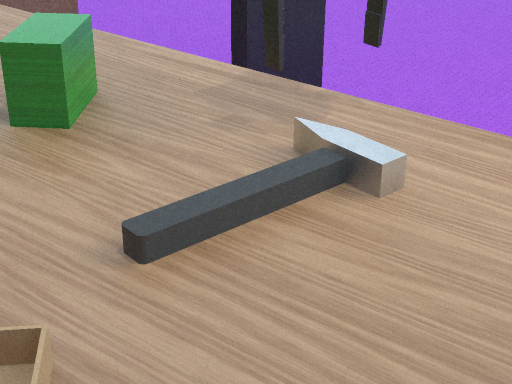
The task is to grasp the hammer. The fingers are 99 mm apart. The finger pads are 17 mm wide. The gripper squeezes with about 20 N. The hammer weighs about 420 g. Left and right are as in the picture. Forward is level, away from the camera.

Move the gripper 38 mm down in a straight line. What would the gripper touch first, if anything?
Nothing
